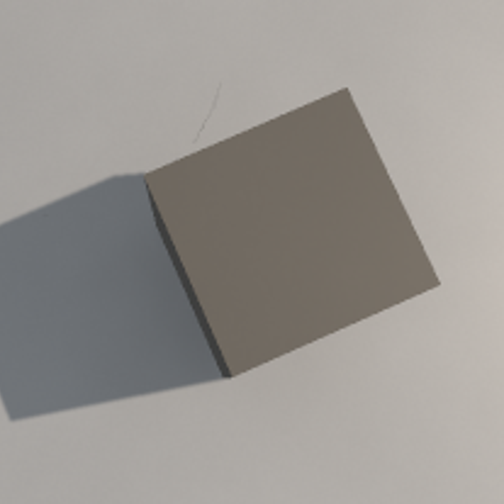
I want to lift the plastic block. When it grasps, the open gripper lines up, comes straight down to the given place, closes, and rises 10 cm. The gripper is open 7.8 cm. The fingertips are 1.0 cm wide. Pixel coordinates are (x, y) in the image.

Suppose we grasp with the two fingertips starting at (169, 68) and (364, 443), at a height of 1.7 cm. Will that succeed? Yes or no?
Yes
